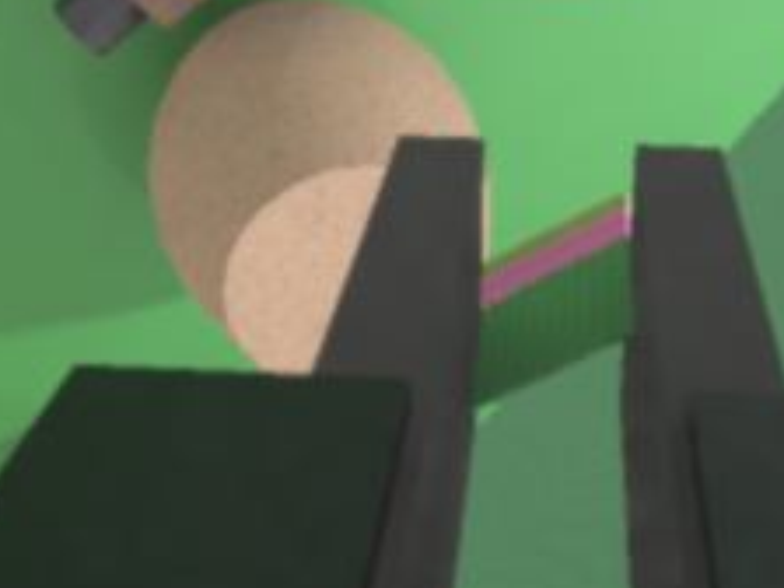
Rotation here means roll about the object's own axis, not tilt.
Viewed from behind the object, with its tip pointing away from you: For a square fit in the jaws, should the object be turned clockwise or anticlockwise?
clockwise

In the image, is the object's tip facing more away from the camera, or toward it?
away

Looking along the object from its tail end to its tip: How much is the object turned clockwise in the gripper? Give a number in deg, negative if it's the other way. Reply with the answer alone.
-31

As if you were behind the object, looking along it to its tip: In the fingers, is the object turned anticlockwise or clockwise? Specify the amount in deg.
31° anticlockwise

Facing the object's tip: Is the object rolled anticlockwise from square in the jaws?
no
